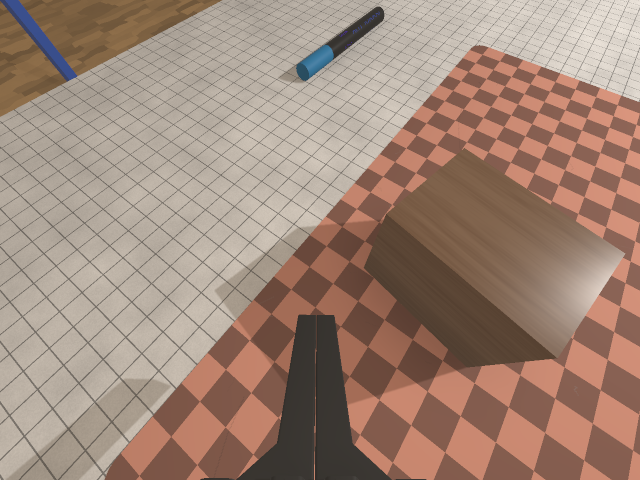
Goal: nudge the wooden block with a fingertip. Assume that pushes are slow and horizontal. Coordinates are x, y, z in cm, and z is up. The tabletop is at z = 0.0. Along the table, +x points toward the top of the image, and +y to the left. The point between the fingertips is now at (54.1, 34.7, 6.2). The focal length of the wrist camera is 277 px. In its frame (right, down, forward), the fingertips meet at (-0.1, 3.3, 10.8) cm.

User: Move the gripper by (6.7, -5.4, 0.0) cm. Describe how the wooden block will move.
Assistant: It slides, and turns clockwise by about 30° (seen from above).

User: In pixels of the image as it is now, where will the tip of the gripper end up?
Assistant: (423, 187)

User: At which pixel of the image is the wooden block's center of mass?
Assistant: (465, 262)

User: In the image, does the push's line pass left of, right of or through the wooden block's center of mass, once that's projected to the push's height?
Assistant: Left of it

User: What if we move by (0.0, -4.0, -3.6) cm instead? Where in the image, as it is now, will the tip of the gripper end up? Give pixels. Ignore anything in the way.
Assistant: (395, 337)

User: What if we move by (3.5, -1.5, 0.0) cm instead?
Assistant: (349, 243)
